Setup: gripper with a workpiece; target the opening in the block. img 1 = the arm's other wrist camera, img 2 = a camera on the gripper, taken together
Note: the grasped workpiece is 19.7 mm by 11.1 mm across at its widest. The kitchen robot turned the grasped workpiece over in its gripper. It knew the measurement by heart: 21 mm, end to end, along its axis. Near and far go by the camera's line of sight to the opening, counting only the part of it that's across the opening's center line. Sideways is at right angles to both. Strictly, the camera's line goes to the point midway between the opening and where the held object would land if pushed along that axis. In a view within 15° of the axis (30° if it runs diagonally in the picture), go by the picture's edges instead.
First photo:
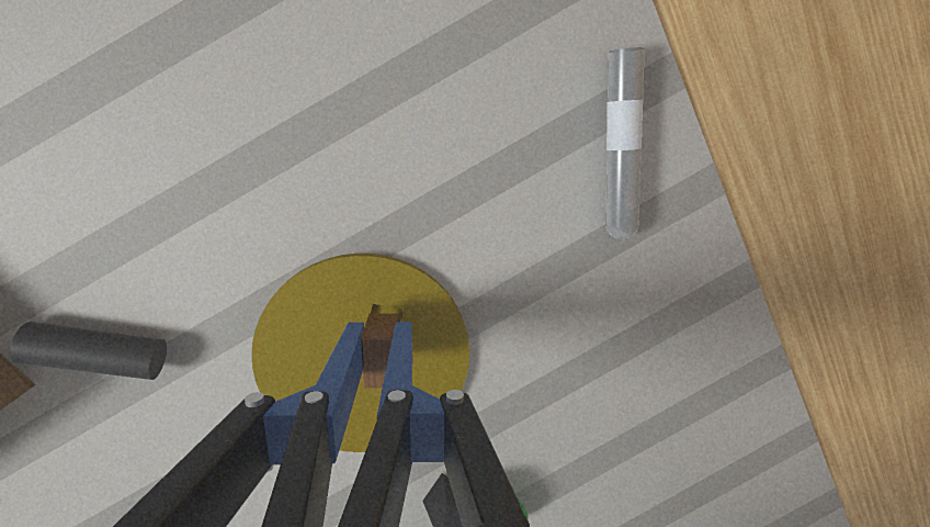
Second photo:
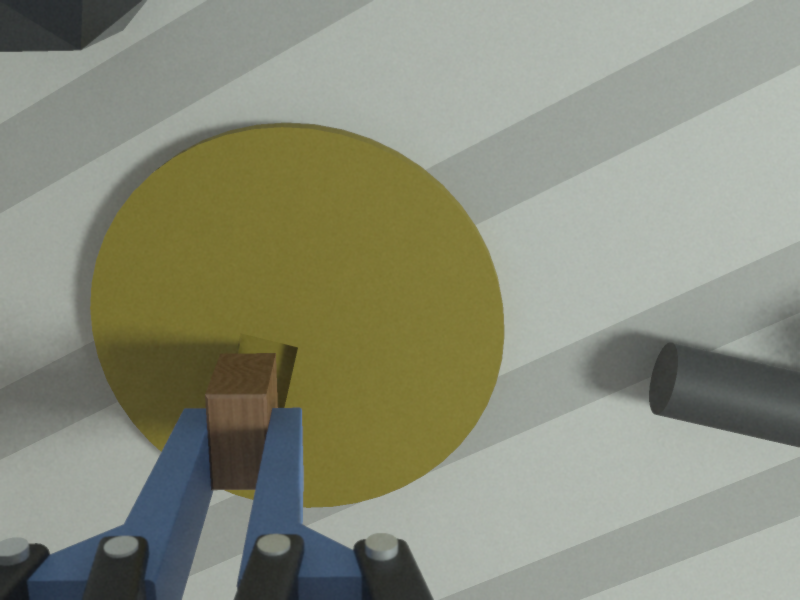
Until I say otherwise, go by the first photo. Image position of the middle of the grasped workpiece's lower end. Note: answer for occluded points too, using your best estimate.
(384, 336)

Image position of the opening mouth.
(382, 331)

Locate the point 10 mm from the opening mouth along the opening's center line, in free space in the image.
(382, 341)

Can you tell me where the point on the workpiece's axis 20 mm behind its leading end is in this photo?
(378, 363)

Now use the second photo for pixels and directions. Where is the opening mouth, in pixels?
(260, 383)

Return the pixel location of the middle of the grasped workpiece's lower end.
(250, 396)

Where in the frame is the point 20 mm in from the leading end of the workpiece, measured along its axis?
(238, 442)

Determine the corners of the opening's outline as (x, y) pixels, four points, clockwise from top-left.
(240, 333), (298, 347), (279, 431), (223, 418)

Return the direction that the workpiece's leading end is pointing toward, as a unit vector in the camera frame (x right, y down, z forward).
[-0.04, -0.33, 0.94]

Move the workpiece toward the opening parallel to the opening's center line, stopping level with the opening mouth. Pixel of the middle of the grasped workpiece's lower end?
(255, 384)

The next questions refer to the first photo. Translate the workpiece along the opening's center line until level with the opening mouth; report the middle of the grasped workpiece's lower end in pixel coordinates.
(385, 330)

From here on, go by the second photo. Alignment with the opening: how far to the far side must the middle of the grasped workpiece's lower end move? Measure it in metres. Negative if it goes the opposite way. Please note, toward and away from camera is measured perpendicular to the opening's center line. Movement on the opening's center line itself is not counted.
-0.0005

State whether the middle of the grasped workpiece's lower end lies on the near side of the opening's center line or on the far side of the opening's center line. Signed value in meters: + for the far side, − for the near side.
0.0005

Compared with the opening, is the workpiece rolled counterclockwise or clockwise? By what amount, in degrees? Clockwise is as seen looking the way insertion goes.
Counterclockwise, 13.3 deg

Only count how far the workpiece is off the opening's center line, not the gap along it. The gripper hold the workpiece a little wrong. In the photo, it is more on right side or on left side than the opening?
Left side

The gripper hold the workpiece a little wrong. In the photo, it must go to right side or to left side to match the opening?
Right side

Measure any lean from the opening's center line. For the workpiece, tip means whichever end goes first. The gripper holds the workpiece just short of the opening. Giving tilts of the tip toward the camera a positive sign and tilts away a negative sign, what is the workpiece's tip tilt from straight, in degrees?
-5.3°

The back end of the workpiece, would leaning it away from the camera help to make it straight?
Yes

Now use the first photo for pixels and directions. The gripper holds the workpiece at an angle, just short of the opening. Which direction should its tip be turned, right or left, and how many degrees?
Left, 4.8 degrees
